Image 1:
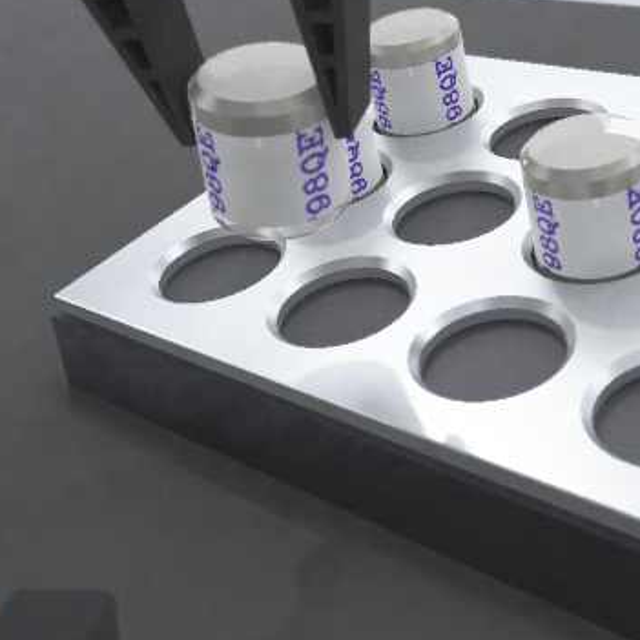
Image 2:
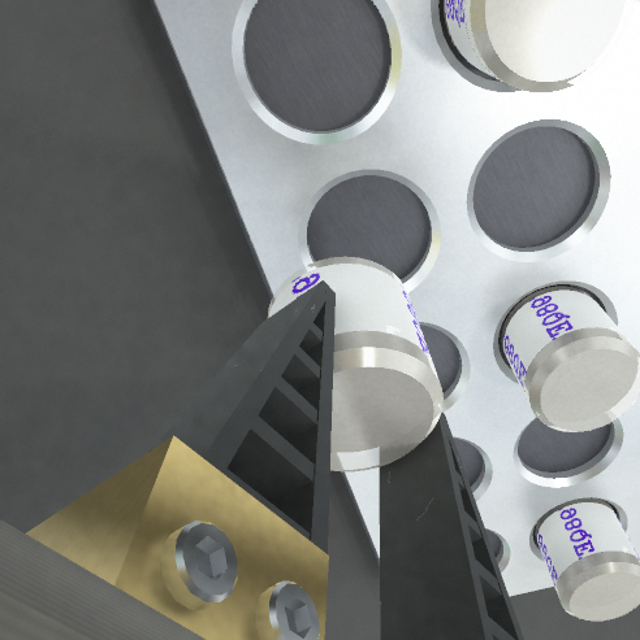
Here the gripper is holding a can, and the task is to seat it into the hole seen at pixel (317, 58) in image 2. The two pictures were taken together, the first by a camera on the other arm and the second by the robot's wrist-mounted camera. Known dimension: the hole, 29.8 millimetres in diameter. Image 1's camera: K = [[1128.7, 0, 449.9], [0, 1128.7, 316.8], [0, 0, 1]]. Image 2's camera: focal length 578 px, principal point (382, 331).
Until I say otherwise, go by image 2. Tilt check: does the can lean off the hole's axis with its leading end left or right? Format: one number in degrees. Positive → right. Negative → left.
-5.3
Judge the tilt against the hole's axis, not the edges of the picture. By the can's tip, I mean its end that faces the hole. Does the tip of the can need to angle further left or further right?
Further right
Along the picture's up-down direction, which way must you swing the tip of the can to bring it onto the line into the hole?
Downward
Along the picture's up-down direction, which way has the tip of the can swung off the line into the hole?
Upward
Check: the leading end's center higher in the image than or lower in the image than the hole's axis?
Lower
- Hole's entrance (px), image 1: (217, 261)
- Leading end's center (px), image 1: (282, 206)
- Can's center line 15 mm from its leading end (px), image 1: (272, 139)
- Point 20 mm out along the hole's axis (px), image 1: (190, 188)
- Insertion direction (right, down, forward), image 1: [0.19, 0.80, 0.57]
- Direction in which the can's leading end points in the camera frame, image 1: [0.03, 0.78, 0.63]
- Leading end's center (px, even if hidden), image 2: (339, 312)
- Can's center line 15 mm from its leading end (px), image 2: (349, 363)
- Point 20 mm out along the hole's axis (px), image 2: (315, 70)
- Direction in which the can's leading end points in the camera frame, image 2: [-0.17, -0.62, 0.77]
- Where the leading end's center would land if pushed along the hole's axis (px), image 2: (337, 254)
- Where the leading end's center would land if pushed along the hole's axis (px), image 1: (319, 322)
